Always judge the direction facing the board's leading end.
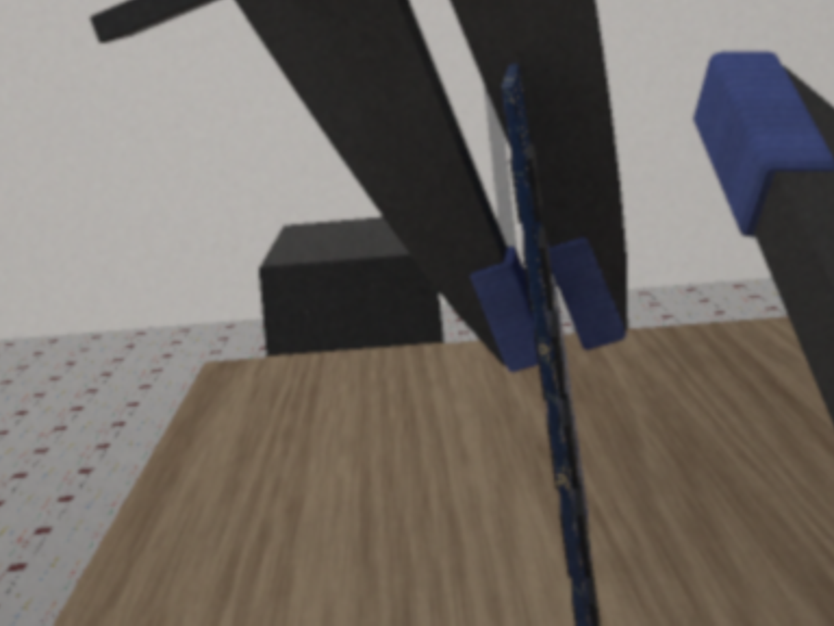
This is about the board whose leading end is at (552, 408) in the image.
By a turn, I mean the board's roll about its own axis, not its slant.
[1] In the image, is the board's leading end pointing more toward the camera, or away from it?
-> Toward
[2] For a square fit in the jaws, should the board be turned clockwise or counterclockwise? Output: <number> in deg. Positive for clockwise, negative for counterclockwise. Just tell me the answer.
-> -14
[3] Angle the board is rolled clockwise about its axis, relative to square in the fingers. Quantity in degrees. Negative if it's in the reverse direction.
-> 14
